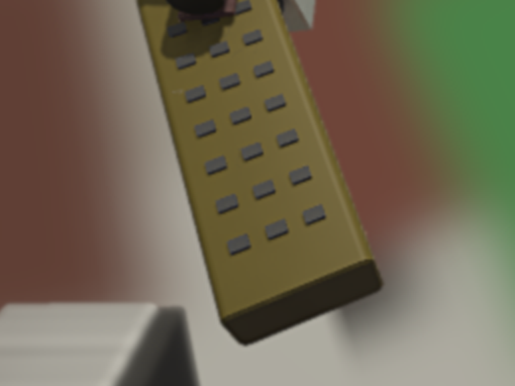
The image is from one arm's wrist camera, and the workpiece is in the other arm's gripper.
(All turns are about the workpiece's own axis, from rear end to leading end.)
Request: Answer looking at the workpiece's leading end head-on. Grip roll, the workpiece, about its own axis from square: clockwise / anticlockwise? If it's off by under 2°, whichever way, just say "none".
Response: clockwise
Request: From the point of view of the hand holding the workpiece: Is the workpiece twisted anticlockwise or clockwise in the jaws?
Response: anticlockwise
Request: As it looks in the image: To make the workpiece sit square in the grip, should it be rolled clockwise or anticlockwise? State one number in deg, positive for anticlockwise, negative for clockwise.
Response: +5.7
